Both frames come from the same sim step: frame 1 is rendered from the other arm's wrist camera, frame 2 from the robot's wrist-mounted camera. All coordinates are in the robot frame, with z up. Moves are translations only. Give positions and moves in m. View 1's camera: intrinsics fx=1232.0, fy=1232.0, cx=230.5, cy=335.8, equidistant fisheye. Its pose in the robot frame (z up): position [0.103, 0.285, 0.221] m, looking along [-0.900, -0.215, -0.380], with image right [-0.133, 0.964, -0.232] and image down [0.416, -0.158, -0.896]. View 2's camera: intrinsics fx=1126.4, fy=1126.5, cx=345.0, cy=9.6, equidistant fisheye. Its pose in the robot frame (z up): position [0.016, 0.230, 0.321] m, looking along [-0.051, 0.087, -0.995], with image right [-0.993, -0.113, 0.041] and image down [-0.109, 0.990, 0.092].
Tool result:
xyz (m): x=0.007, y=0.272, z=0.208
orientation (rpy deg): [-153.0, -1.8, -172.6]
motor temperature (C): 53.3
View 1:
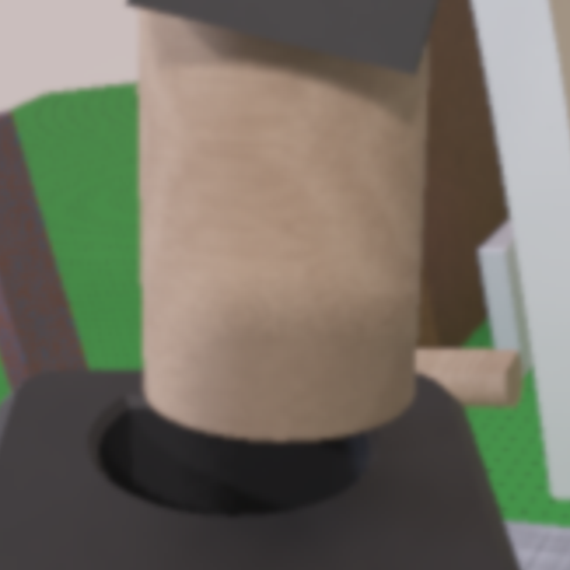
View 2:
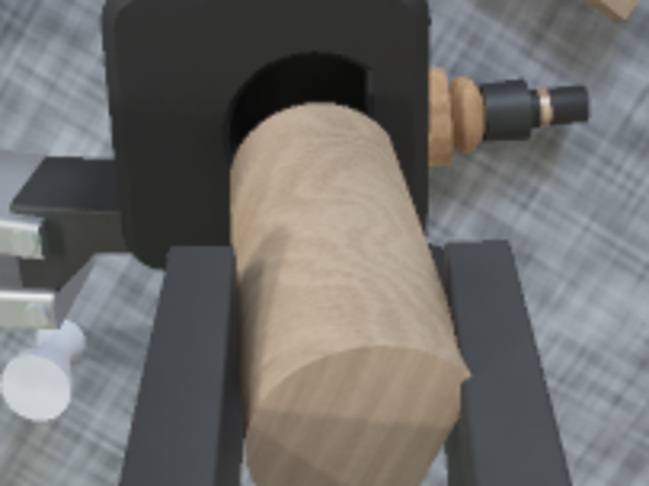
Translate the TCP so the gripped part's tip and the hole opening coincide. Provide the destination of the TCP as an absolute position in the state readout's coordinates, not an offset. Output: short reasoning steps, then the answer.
Now at x=0.007, y=0.272, z=0.208
Move by x=0.000, y=-0.005, z=-0.004
x: 0.007 + 0.000 = 0.007
y: 0.272 - 0.005 = 0.267
z: 0.208 - 0.004 = 0.204
Final answer: x=0.007, y=0.267, z=0.204

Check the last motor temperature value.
53.3 C
